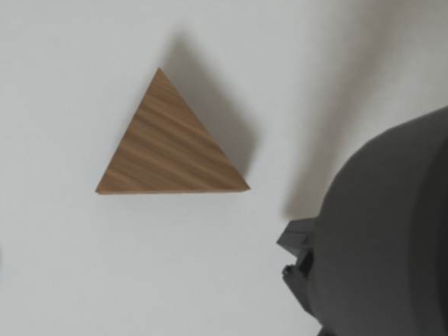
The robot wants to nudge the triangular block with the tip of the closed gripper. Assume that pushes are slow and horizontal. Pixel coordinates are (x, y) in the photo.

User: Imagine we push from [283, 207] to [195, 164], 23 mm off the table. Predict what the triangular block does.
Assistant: It slides along with almost no turn.
